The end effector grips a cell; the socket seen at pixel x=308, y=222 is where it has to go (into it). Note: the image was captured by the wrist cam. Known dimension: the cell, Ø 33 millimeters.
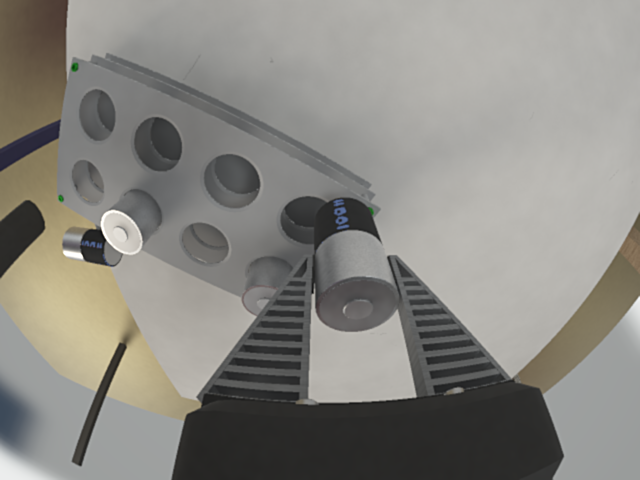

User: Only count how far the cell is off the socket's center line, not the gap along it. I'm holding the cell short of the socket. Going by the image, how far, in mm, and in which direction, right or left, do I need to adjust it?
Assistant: 20.3 mm, left
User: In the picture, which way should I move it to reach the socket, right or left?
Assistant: left
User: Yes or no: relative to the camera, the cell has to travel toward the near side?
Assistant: No
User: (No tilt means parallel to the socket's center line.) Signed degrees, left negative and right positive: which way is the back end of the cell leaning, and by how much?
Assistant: +2°
